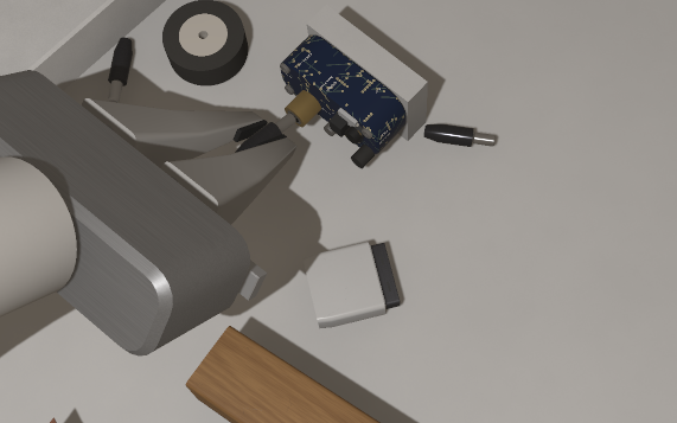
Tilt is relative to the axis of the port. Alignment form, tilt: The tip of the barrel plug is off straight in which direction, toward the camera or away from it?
The tip is off straight by 8° away from the camera.
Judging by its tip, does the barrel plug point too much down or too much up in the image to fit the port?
down
